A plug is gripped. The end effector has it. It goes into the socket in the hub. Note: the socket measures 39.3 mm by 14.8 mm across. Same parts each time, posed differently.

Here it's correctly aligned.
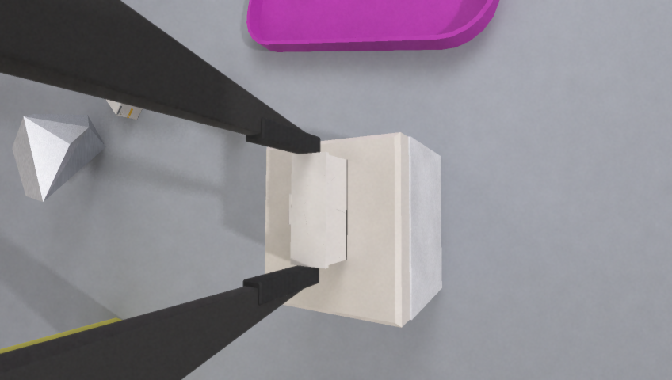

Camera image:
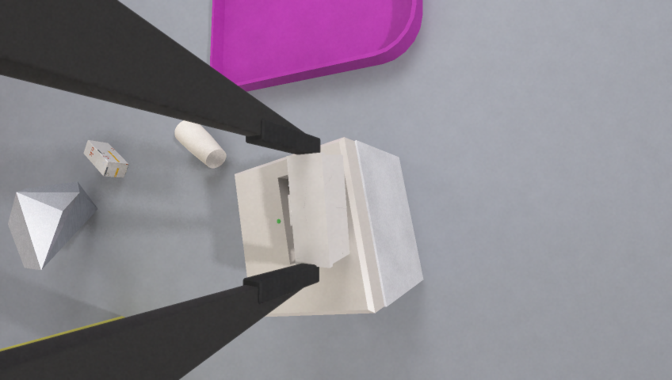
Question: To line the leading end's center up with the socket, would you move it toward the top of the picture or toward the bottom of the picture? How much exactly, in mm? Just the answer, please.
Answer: down, 5.0 mm
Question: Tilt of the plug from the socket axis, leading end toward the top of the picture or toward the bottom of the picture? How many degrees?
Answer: up, 8°
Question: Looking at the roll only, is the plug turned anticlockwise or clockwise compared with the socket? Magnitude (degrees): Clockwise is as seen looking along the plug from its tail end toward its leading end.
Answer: clockwise, 11°

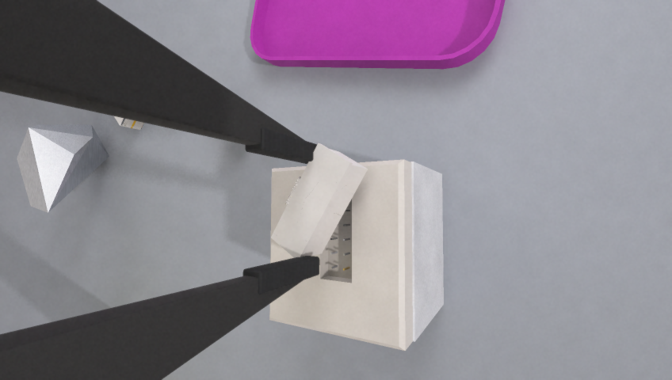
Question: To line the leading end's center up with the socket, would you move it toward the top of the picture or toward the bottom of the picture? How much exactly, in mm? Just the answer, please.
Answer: down, 12.0 mm
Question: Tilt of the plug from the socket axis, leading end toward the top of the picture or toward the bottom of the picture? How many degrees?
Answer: 0°
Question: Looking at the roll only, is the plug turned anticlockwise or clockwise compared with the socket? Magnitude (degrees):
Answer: clockwise, 31°

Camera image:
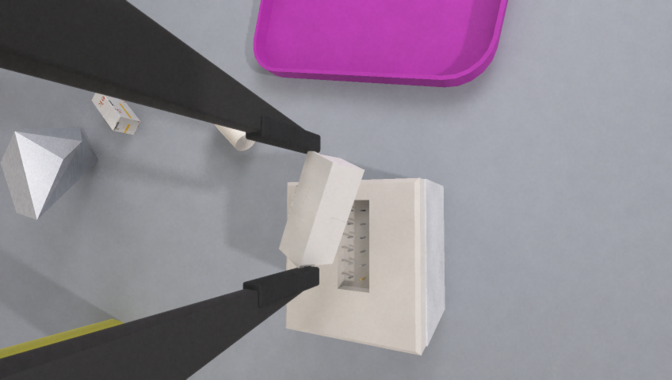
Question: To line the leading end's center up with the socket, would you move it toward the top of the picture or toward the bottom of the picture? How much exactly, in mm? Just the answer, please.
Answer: down, 15.0 mm
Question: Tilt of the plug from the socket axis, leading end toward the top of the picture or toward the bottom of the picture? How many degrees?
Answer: down, 6°
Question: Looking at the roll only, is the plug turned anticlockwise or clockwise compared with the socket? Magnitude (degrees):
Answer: clockwise, 24°

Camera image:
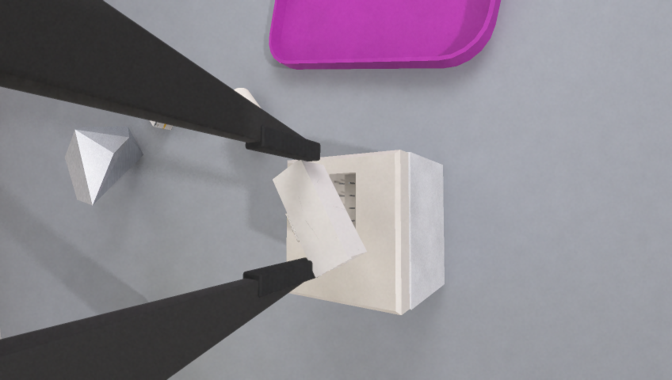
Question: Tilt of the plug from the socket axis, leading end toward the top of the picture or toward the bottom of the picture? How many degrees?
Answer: 0°
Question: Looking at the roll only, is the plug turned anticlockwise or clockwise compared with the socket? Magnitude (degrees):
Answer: anticlockwise, 30°

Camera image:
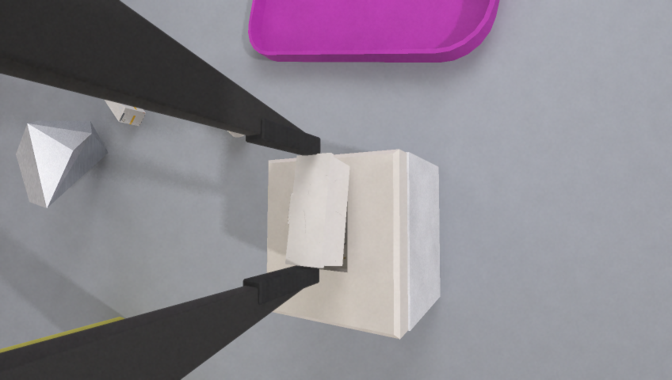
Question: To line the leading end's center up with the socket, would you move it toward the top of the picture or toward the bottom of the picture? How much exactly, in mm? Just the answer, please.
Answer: down, 3.3 mm
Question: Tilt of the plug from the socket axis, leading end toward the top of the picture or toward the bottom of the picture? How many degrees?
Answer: down, 9°
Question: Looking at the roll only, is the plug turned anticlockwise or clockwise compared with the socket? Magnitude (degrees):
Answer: 0°

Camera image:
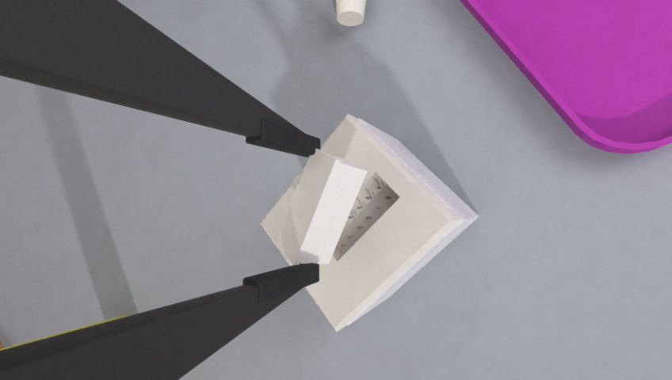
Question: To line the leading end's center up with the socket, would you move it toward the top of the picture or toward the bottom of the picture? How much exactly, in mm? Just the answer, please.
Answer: down, 3.1 mm
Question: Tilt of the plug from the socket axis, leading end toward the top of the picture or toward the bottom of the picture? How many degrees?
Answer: down, 9°
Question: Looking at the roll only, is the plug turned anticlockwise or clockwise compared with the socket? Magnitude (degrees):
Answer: anticlockwise, 20°

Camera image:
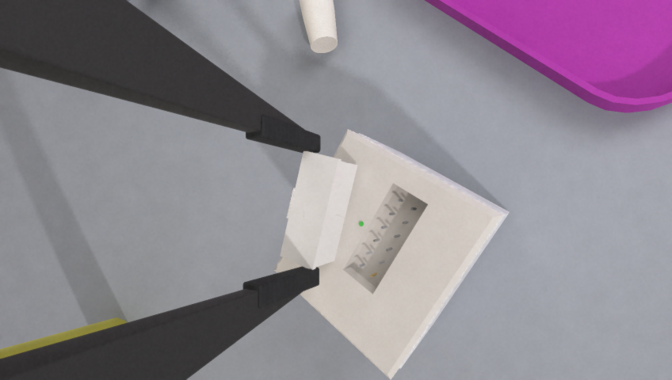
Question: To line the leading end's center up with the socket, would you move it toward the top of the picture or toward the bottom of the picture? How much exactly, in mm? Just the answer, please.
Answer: down, 13.6 mm
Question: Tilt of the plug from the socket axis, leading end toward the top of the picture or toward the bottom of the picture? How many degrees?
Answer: up, 1°
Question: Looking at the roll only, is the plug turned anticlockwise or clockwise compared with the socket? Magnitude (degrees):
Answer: anticlockwise, 16°
